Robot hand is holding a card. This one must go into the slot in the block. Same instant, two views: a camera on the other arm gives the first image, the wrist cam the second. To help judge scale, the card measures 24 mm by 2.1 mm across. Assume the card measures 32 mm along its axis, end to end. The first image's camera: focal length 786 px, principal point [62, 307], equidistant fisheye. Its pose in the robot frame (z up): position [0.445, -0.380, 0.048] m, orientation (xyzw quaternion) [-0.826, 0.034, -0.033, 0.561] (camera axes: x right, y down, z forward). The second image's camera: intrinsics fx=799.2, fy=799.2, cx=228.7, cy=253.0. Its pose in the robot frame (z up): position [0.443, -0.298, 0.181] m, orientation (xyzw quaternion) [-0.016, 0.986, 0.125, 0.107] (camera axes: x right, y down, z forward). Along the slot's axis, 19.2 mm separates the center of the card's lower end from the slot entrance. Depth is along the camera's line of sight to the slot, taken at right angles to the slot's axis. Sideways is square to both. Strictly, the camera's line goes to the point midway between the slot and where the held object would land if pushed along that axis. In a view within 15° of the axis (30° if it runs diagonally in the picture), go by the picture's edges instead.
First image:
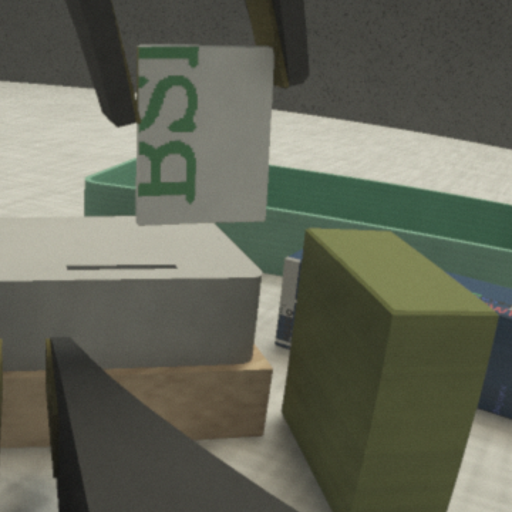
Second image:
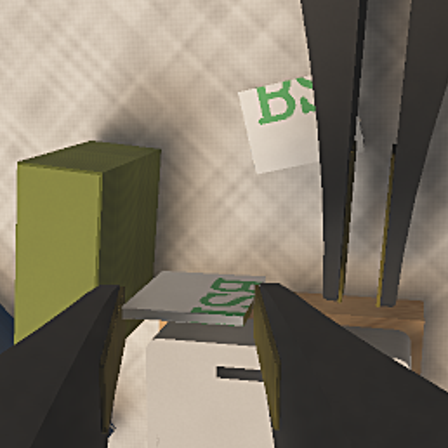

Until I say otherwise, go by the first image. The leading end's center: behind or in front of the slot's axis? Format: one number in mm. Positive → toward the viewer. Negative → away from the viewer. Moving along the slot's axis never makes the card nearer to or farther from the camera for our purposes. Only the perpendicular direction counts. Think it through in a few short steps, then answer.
The first image: leading end at [201, 221], slot at [122, 267]
The second image: leading end at [213, 277], slot at [263, 376]
Let g be the gap along the axis, d the offset away from the first image's camera, and s the offset to the right in the first image
s ≈ 15.4 mm
In the first image it looks 8.9 mm out along the axis: 0.95 g + 0.32 d - 0.01 s = 8.9
In the second image it looks -15.5 mm out along the axis: 0.42 g + 0.9 d + 0.13 s = -15.5
Solving: g = 19.1 mm, d = -28.4 mm
Final answer: +28.4
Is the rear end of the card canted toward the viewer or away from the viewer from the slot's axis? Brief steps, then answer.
If it were straight, the card would be seen about 75° from end-on
It's seen about 72° from end-on
Its rear end leans 75 - 72 = 3° toward the viewer, so its leading end points away from the viewer
Final answer: toward
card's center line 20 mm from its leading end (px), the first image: [205, 113]
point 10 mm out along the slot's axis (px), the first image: [124, 224]
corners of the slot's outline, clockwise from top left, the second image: [215, 365], [312, 374], [311, 386], [215, 377]
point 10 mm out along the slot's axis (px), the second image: [256, 391]
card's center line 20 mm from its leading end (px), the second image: [195, 300]
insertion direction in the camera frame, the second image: [0.21, -0.24, 0.95]
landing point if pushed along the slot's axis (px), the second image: [231, 257]
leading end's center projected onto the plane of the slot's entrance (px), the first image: [193, 319]
